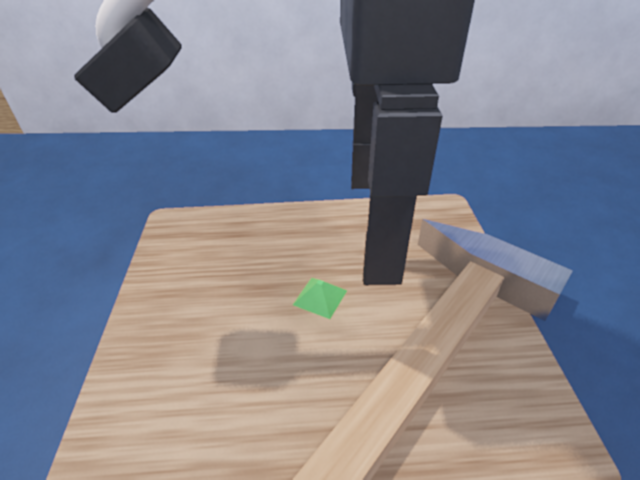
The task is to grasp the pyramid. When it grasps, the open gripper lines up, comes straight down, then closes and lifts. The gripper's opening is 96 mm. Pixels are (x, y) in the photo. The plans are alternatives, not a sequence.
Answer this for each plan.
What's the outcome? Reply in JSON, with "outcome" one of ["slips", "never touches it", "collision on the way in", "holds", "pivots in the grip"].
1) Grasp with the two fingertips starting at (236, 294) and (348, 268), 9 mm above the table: {"outcome": "slips"}
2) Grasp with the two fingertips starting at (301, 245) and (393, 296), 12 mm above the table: {"outcome": "never touches it"}
